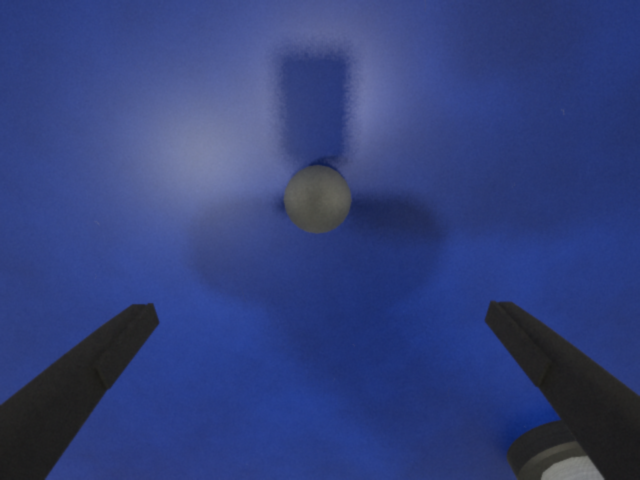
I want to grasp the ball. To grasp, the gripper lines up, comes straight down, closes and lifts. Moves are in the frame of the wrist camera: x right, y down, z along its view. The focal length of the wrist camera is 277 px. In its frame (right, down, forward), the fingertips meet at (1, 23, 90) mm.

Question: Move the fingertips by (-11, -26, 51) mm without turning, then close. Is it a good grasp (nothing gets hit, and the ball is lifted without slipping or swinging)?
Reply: No
